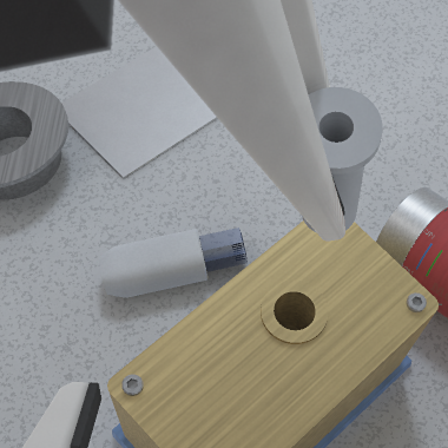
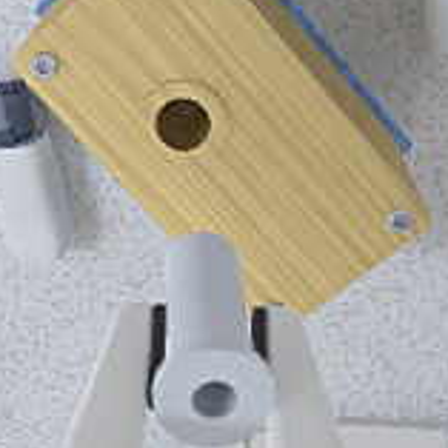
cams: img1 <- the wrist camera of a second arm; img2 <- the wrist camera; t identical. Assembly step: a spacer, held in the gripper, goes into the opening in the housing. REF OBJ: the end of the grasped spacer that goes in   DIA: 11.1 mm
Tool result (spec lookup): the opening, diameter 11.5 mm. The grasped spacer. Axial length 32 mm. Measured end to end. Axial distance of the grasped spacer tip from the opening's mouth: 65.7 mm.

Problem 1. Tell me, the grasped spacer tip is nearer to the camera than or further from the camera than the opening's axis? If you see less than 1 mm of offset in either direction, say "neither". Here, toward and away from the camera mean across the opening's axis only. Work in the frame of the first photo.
Nearer
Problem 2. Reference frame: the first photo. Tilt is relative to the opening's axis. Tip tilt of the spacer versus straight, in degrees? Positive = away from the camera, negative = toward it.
+5.7°
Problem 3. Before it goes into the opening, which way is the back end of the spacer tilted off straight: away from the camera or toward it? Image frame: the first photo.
The back end is tilted 5.7° toward the camera.
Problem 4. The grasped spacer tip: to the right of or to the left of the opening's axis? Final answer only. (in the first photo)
Right
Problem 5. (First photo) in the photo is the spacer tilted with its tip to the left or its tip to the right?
right
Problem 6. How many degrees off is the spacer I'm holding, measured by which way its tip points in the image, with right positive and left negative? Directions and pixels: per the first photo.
4.6°
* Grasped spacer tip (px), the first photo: [328, 209]
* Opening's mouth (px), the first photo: [294, 310]
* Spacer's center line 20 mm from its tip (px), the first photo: [333, 161]
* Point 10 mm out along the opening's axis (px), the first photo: [298, 296]
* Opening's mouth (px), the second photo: [182, 124]
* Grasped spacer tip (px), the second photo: [201, 264]
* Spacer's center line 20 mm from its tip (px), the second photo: [209, 343]
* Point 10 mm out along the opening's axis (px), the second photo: [180, 140]
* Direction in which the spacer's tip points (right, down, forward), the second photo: [-0.04, -0.46, 0.89]
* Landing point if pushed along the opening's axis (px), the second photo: [208, 125]
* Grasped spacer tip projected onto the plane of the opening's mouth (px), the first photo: [295, 328]
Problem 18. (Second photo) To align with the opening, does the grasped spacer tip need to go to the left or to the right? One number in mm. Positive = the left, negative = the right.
5.2
